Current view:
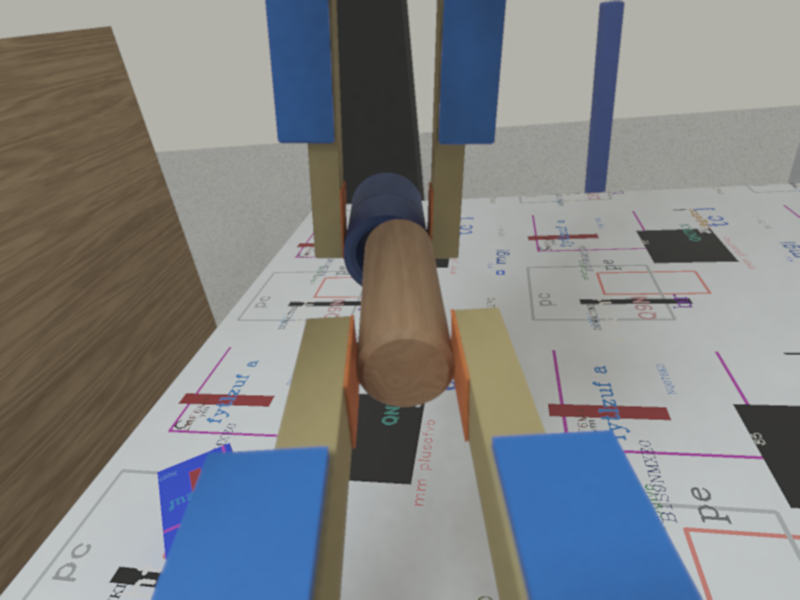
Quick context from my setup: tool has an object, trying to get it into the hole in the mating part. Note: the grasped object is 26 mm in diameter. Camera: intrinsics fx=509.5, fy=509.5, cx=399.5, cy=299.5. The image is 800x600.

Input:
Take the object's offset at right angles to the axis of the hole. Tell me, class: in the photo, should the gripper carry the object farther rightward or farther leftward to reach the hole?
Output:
It should carry it farther leftward.

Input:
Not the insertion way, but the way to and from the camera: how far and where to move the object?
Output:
10.0 mm farther from the camera

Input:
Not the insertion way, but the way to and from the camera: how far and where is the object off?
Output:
10.0 mm too close to the camera

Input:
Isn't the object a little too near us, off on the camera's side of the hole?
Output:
Yes
